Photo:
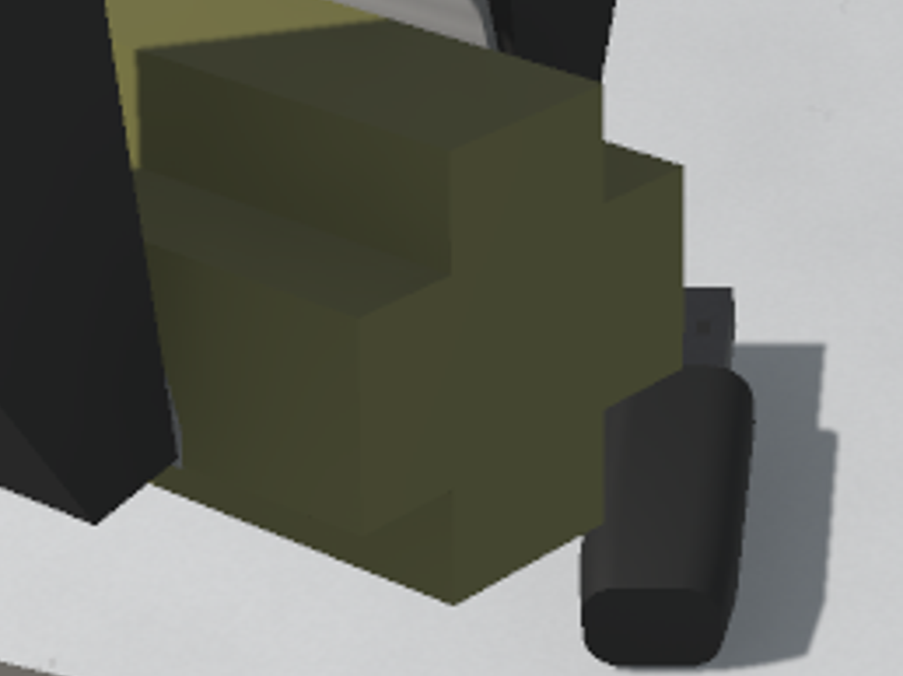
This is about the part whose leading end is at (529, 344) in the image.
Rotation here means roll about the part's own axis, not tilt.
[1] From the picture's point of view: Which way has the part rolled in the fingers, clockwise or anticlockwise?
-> clockwise
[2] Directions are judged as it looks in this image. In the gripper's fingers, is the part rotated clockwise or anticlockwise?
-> clockwise
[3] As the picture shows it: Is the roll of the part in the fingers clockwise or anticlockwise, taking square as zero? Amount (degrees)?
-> 15° clockwise
